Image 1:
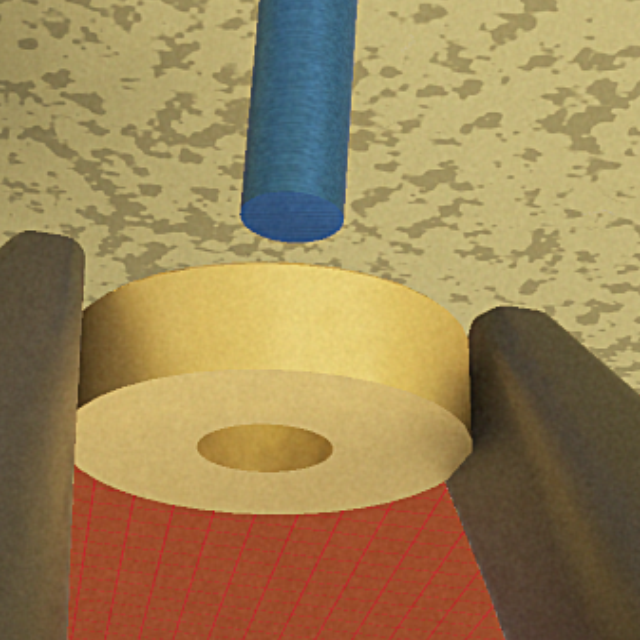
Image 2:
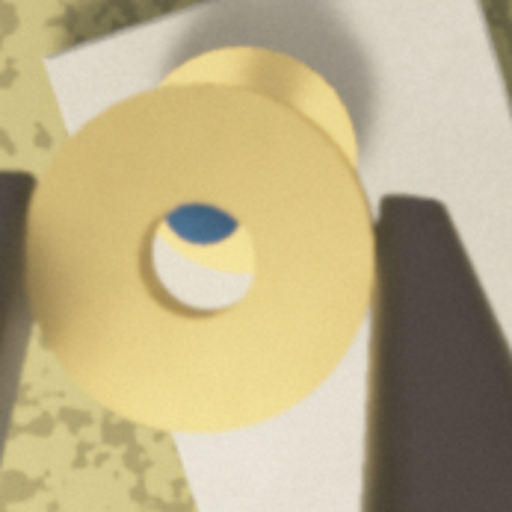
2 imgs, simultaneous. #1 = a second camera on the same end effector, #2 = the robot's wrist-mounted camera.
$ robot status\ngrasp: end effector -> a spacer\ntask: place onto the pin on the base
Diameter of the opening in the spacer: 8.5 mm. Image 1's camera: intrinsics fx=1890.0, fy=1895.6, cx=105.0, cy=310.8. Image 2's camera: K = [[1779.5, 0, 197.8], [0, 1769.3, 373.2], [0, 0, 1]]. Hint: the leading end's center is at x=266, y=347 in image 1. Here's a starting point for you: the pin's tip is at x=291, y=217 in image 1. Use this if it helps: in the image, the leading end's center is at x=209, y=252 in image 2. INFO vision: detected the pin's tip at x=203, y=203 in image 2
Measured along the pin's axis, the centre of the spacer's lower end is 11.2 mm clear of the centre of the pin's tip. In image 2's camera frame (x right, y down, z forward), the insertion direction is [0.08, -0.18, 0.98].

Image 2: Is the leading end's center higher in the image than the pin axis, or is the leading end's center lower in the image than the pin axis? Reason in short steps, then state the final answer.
Leading end at x=209, y=252, pin at x=203, y=203
Gap along the axis ≈ 11.2 mm
Pushed straight on, it lands at x=219, y=237
Its miss has a component of 33.6 px down in the image
Scale that way ≈ 12.18 px/mm
Offset = 33.6 / 12.18 = 2.8 mm
=> Lower
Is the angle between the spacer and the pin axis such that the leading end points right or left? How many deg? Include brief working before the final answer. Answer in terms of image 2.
Leading end at x=209, y=252
10 mm back along its center line: x=189, y=265
If it were straight, that would be at x=198, y=268
The difference has a component of 9.1 px left
At about 14.23 px/mm, that's 9.1 / 14.23 = 0.6 mm
Its tail end leans asin(0.6 / 10) = 3° that way, so its leading end points right
=> Right, 3 deg
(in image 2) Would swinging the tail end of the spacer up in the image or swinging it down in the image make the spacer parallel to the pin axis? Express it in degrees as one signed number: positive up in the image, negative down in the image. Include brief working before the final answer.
Leading end at x=209, y=252
10 mm back along its center line: x=189, y=265
If it were straight, that would be at x=198, y=268
The difference has a component of 3.2 px up in the image
At about 14.13 px/mm, that's 3.2 / 14.13 = 0.2 mm
Its tail end leans asin(0.2 / 10) = 1° that way, so its leading end points down in the image
=> -1
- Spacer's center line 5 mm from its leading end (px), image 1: x=265, y=420
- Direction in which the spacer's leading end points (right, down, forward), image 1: [0.05, -0.91, 0.41]
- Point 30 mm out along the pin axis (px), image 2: x=166, y=242
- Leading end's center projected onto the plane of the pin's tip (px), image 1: x=278, y=195
